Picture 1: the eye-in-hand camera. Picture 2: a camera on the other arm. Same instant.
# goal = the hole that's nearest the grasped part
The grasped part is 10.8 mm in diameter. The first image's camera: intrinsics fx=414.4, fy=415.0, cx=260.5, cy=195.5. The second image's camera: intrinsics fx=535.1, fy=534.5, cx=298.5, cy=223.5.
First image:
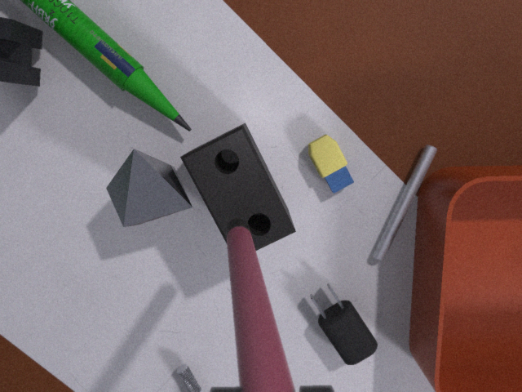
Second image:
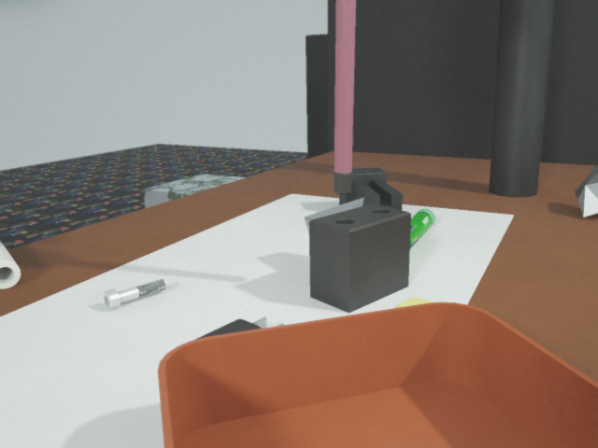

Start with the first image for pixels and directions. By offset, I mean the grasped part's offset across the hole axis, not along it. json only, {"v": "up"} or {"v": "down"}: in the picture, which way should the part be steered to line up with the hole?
{"v": "down"}
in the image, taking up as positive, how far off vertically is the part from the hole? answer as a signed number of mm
+2.4 mm
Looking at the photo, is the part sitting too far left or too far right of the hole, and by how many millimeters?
Too far left, 10.0 mm
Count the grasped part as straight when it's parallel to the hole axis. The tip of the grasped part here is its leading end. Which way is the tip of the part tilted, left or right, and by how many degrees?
Left, 5 degrees
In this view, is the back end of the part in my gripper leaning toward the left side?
No
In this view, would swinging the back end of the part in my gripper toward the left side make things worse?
No
